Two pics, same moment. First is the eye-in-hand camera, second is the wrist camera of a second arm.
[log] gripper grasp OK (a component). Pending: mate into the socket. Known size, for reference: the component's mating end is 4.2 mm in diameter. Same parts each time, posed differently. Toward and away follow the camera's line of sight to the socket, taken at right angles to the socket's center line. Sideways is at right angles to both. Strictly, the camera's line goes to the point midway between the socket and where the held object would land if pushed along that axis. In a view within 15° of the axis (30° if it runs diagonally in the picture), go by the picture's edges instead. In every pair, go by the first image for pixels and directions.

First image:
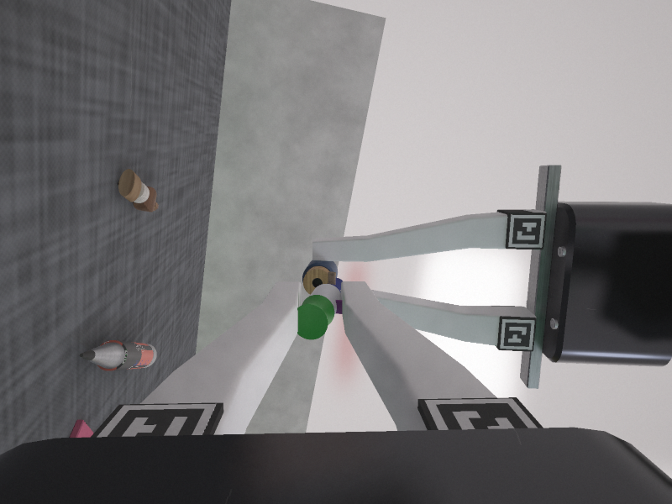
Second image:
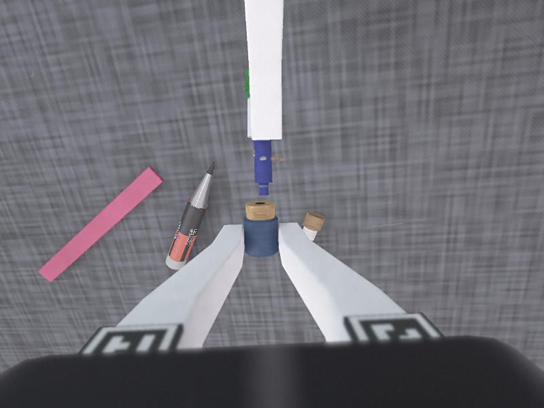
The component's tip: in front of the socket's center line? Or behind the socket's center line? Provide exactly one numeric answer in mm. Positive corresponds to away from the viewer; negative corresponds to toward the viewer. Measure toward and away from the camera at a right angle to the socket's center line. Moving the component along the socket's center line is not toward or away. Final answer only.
-5.1
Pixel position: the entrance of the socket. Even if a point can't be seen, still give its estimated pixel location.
(317, 283)

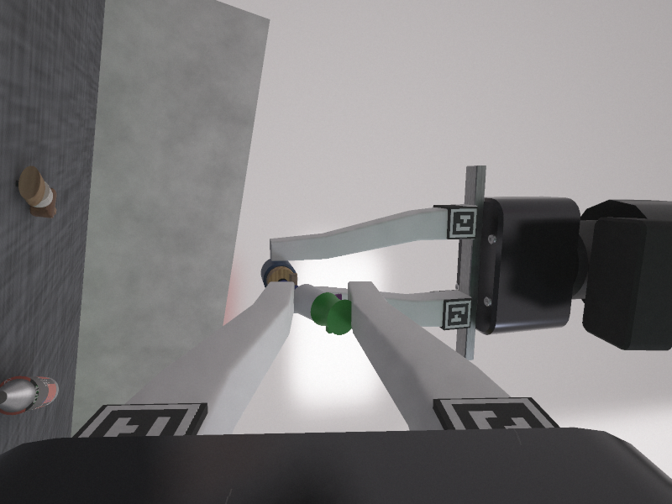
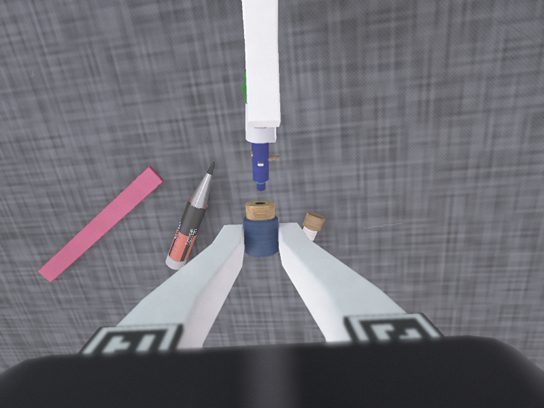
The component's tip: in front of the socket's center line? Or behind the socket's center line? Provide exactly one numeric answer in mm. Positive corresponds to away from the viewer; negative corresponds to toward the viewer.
-1.8
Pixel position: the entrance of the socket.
(282, 283)

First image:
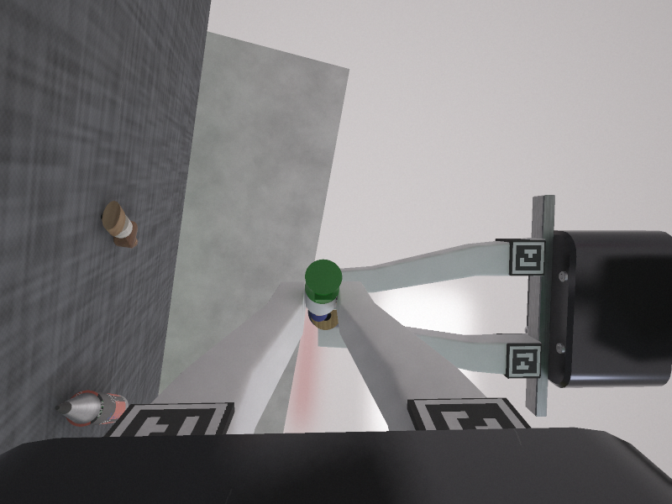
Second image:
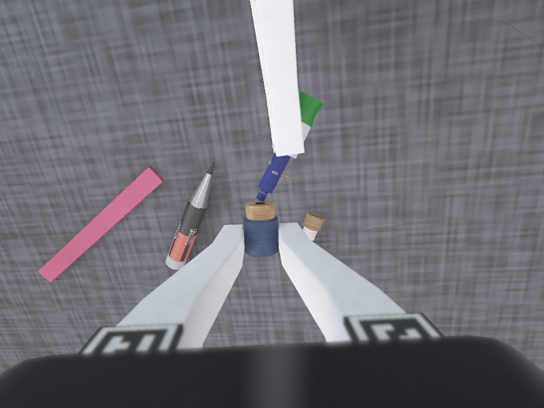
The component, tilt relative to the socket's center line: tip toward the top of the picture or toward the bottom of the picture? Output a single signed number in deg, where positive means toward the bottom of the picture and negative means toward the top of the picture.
28
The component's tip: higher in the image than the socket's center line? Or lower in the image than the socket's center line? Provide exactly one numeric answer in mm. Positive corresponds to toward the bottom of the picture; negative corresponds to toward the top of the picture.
0.1
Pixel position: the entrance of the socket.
(325, 315)

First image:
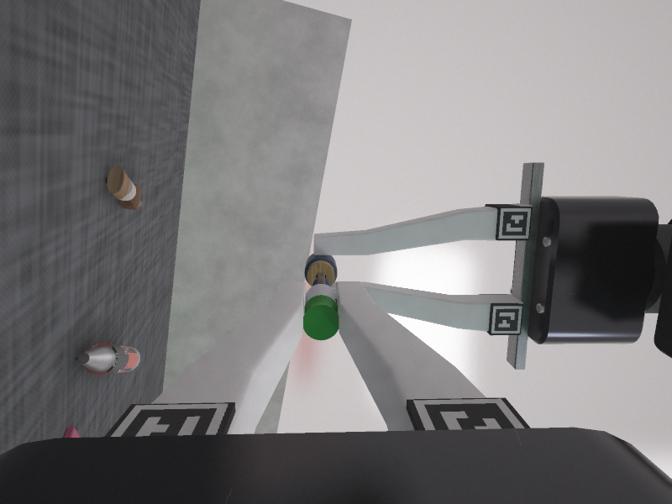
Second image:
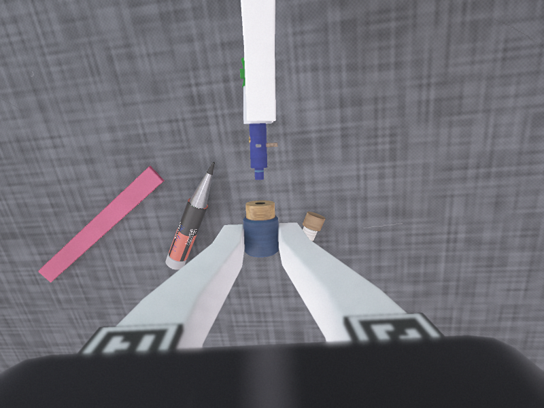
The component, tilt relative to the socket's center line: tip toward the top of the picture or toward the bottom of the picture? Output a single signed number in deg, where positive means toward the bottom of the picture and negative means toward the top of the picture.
0
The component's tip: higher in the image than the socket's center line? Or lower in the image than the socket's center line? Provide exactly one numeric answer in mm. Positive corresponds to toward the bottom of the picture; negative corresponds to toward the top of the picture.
0.0
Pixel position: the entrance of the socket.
(321, 276)
